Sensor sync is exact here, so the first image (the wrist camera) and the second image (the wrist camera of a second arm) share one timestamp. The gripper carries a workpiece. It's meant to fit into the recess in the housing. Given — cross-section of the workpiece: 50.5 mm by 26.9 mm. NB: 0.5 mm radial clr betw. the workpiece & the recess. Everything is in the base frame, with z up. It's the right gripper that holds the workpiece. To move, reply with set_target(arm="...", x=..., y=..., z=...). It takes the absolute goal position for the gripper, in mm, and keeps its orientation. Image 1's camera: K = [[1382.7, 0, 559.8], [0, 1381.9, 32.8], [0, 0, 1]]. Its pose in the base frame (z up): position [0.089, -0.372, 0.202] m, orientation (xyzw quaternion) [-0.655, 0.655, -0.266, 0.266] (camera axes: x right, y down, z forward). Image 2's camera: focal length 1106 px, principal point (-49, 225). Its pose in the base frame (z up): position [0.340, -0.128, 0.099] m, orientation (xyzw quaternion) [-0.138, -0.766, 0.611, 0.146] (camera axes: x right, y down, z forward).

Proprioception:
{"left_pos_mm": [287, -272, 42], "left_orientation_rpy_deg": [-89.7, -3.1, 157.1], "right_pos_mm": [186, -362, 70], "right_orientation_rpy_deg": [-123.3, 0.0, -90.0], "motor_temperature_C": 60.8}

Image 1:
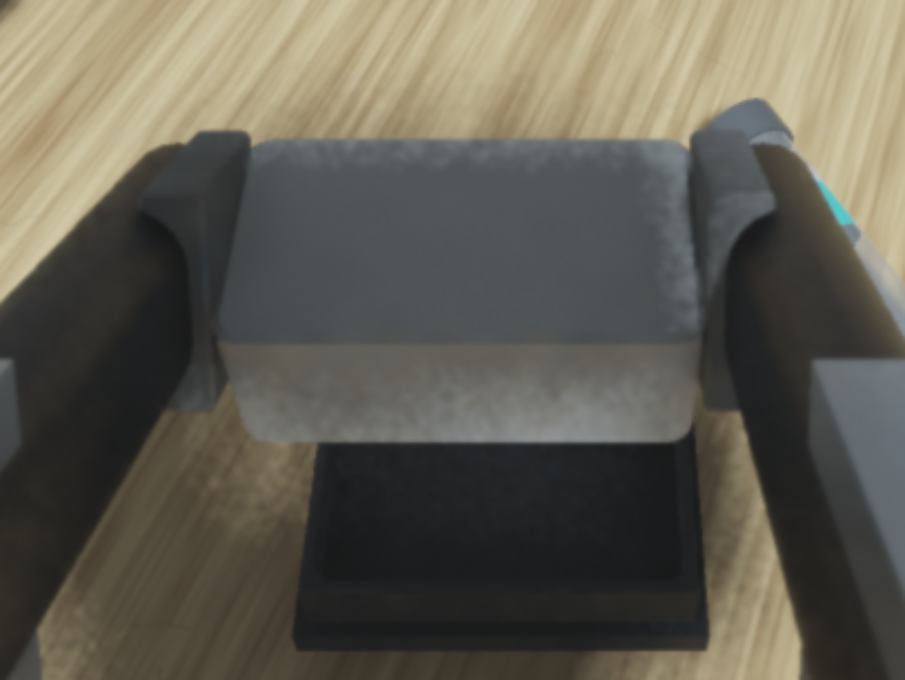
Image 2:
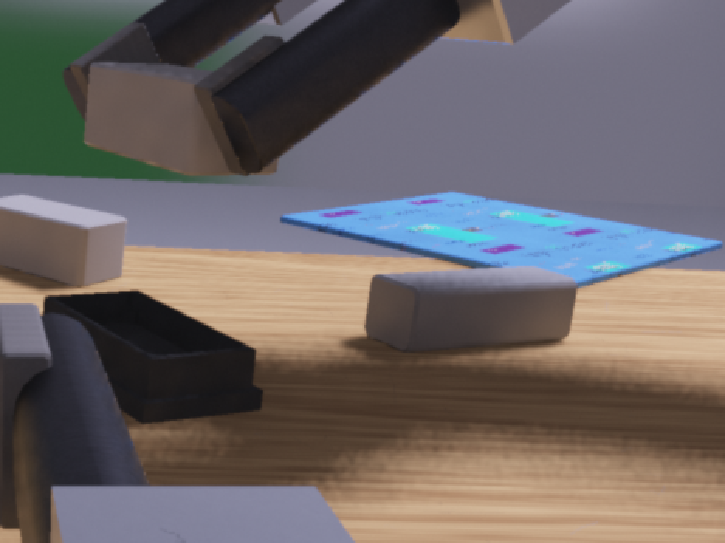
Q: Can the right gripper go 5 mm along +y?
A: set_target(arm="right", x=186, y=-357, z=70)
